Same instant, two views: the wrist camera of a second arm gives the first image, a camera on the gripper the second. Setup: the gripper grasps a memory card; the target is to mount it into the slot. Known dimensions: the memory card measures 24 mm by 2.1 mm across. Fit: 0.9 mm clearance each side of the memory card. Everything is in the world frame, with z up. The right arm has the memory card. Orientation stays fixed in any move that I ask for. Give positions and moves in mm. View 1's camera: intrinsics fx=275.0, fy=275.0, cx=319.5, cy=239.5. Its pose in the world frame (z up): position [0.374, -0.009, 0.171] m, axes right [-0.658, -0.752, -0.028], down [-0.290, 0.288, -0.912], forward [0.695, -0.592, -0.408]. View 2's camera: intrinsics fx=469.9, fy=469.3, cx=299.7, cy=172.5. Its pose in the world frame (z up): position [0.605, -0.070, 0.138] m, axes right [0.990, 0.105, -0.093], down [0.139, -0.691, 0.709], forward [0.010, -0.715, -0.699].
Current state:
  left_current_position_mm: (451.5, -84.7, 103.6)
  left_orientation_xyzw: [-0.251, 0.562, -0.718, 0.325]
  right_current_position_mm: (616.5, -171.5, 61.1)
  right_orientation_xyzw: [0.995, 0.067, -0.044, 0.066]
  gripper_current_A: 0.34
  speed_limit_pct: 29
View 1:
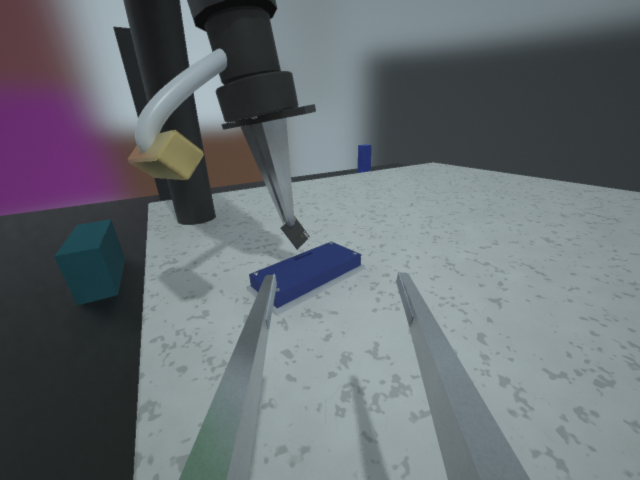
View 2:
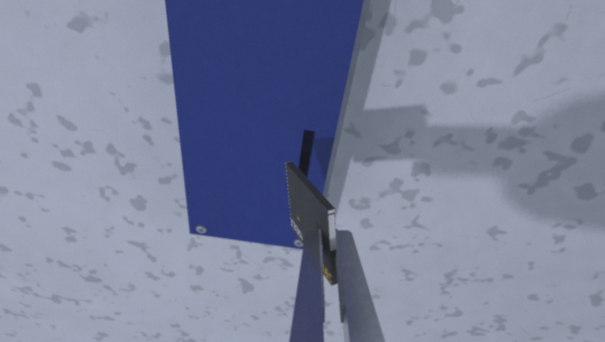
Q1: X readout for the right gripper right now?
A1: 616.5

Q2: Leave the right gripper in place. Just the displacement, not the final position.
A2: (0.0, 0.0, 0.0)

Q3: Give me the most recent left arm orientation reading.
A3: [-0.251, 0.562, -0.718, 0.325]
